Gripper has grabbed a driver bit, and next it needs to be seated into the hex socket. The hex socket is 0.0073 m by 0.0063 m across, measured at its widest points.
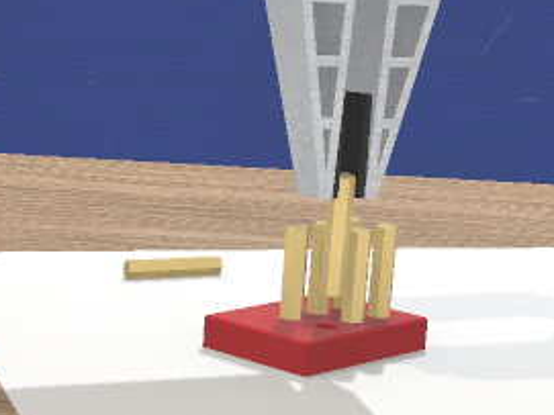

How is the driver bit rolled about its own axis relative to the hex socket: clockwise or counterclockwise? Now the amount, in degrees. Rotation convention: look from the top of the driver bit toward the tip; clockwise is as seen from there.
Hard to tell from this view: somewhere between 35° clockwise and 4° counterclockwise. A closer look or another angle would help.
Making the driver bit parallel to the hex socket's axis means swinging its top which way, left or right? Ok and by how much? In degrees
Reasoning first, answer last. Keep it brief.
Tip at (331, 294)
30 mm back along its center line: (341, 191)
If it were straight, that would be at (340, 188)
The difference has a component of 1.3 px right
At about 3.69 px/mm, that's 1.3 / 3.69 = 0.4 mm
Its top leans asin(0.4 / 30) = 1° that way, so its tip points left
Final answer: Left, 1°
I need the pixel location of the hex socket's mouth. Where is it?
(325, 326)
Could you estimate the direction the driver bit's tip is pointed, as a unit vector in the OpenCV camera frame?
[-0.02, 0.93, 0.36]
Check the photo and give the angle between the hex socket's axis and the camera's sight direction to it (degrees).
76°
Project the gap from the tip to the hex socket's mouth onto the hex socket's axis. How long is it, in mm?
8.0 mm
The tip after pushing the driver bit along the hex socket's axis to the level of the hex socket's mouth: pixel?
(329, 321)
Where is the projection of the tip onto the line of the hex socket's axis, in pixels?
(327, 298)
